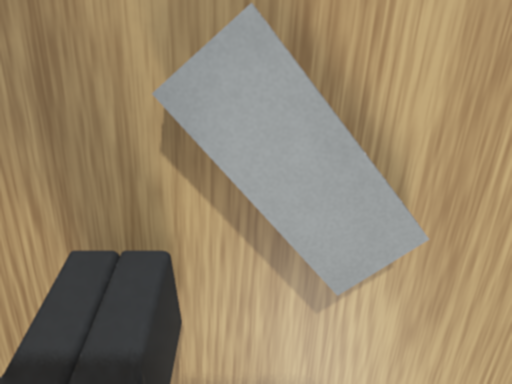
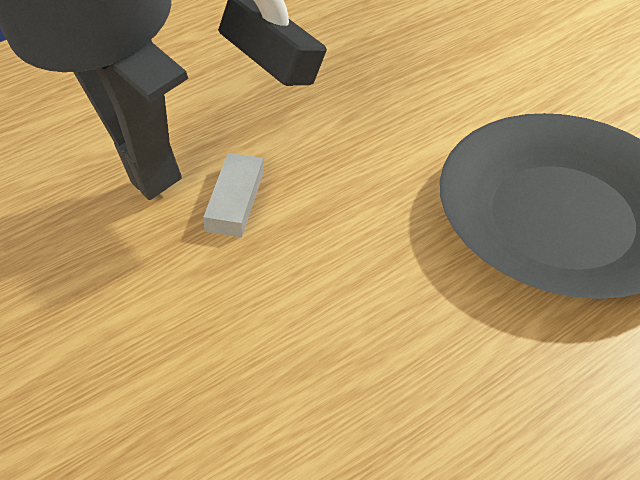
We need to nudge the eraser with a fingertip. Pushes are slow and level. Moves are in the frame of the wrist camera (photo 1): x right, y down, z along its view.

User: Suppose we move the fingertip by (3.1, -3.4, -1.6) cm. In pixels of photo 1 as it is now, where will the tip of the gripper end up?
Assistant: (270, 129)

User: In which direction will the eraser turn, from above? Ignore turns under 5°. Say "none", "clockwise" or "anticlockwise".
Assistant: clockwise

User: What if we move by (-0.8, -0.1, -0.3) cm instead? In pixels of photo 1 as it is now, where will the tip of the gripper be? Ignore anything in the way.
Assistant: (90, 288)

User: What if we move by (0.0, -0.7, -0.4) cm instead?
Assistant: (126, 263)

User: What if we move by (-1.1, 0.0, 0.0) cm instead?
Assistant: (82, 289)
